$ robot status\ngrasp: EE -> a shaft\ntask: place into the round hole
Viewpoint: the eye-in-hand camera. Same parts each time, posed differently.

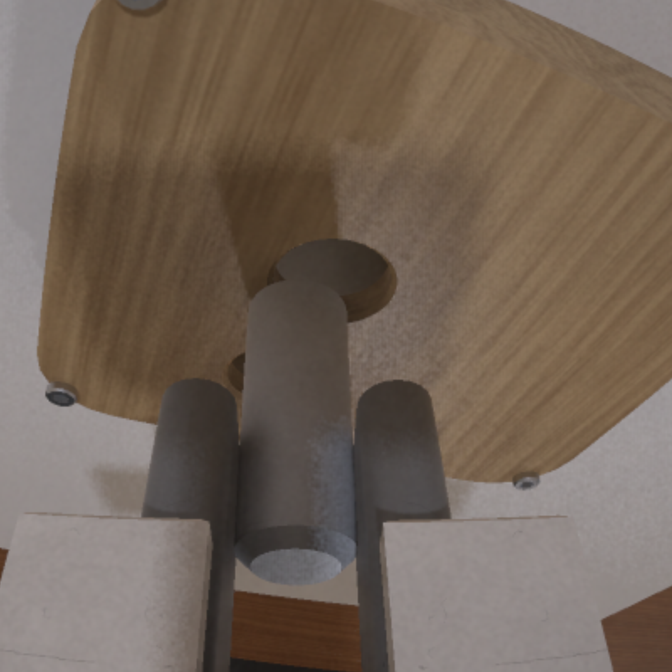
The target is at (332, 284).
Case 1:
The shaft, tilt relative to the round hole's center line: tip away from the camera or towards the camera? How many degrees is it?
4.2° away
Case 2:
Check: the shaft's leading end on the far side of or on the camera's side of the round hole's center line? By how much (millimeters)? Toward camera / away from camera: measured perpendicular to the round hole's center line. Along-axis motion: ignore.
4 mm to the far side
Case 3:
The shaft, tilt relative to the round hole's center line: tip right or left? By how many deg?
1.0° left
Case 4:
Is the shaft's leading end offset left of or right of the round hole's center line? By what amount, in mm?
5 mm left

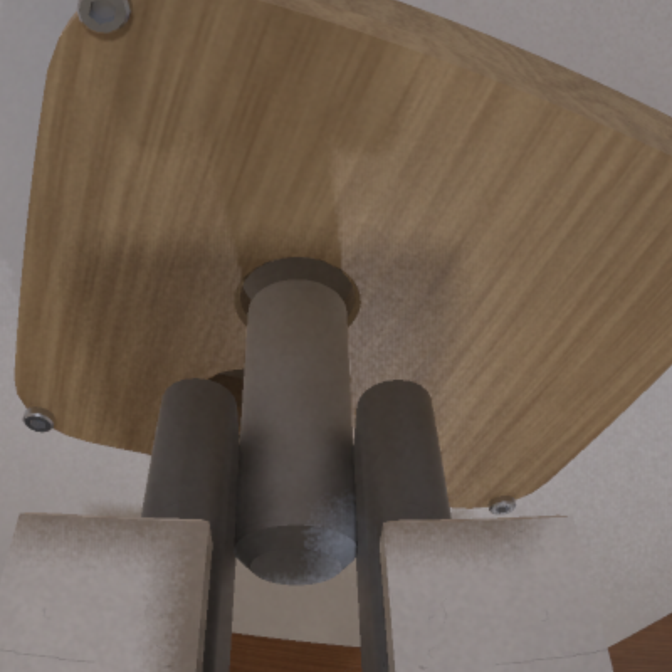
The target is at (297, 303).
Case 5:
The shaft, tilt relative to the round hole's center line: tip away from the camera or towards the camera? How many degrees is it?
0.0°
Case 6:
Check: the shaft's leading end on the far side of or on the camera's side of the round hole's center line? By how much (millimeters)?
0 mm
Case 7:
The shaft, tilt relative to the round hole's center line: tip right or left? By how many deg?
0.0°
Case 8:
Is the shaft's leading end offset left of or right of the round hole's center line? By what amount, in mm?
0 mm

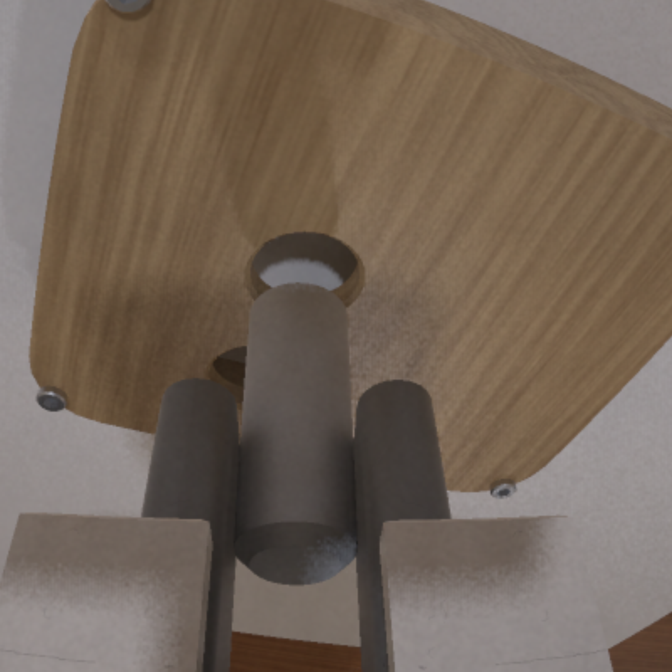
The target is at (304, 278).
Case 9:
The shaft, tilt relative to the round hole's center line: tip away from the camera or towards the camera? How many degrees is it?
0.4° away
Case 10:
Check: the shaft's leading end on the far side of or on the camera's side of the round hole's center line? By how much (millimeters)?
0 mm
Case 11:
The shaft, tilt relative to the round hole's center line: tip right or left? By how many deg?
0.3° right
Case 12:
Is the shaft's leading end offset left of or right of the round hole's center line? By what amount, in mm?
1 mm left

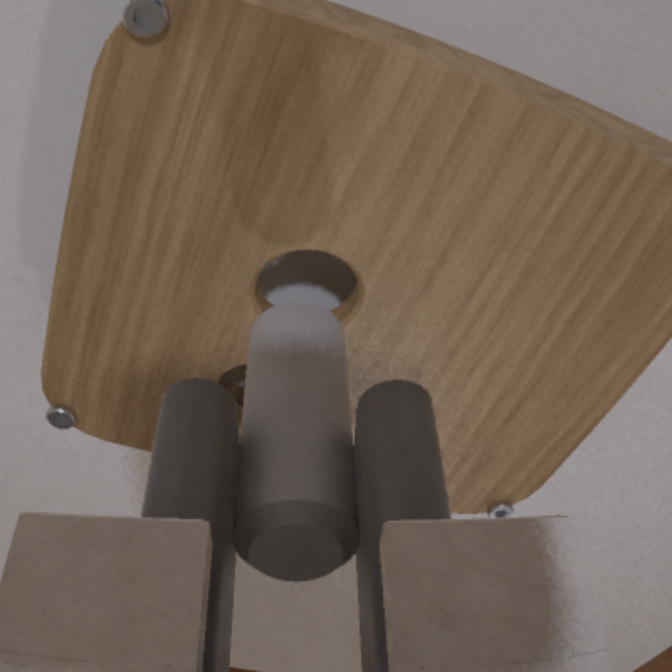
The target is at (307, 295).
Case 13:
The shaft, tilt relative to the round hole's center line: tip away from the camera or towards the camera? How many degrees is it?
6.4° away
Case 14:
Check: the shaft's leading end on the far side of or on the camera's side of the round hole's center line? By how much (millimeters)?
1 mm to the camera's side
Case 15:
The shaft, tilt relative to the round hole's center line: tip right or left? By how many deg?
0.0°
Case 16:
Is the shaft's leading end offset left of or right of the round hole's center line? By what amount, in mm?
2 mm left

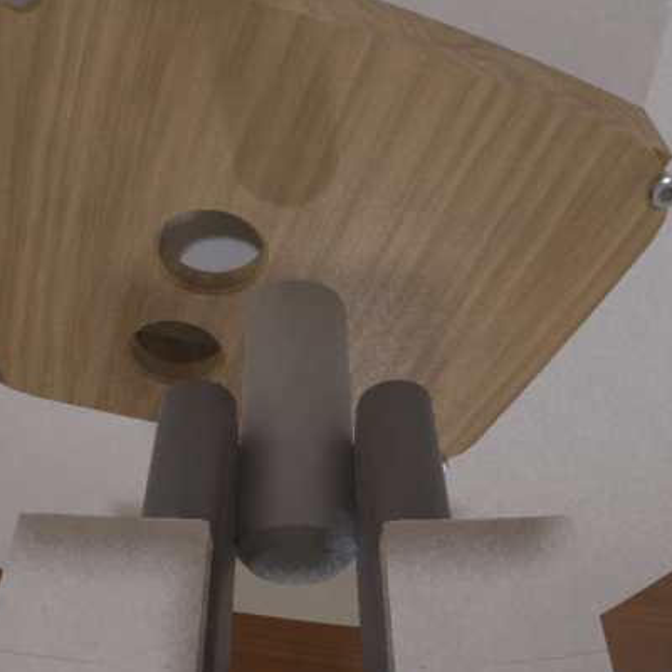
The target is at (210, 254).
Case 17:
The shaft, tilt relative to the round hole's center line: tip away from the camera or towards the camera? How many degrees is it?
0.1° away
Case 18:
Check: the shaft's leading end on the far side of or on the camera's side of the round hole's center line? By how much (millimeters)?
2 mm to the camera's side
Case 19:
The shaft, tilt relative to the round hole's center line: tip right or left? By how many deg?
0.0°
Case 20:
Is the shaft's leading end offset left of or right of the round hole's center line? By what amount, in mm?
14 mm right

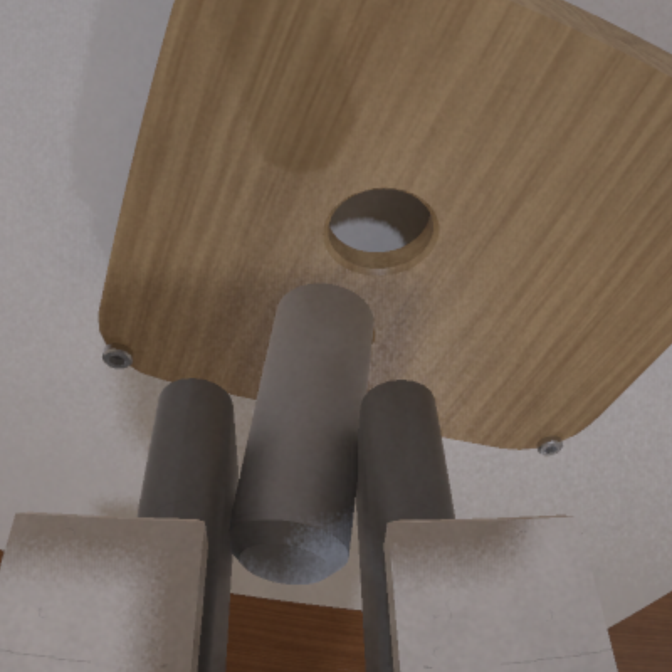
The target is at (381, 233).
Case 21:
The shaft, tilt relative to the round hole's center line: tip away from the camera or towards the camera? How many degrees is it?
2.6° away
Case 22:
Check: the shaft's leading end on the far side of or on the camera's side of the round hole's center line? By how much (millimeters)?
1 mm to the far side
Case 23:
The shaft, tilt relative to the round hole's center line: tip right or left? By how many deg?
7.5° right
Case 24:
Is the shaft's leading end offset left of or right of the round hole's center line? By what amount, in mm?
10 mm left

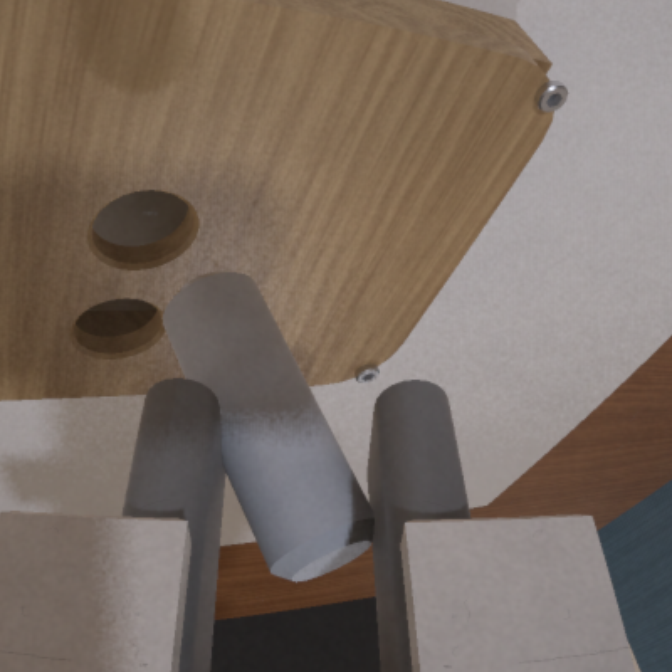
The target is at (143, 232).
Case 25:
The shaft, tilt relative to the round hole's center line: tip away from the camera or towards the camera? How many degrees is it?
3.6° towards
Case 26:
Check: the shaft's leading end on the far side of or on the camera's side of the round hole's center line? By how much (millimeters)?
6 mm to the camera's side
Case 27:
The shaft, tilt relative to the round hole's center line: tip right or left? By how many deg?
8.1° left
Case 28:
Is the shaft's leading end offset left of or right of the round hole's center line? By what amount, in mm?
7 mm right
